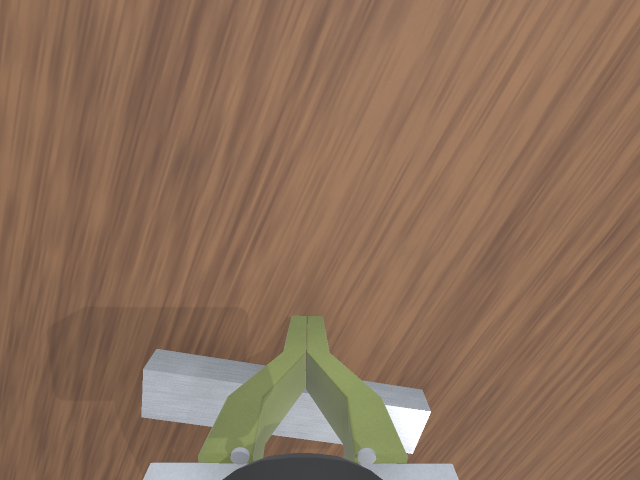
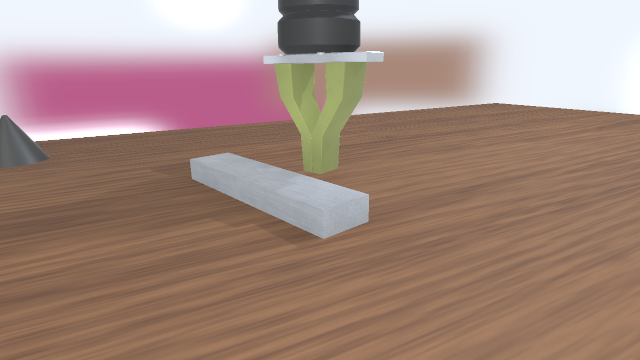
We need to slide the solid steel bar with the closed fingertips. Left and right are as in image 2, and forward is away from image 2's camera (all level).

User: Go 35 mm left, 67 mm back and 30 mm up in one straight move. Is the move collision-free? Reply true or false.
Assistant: true
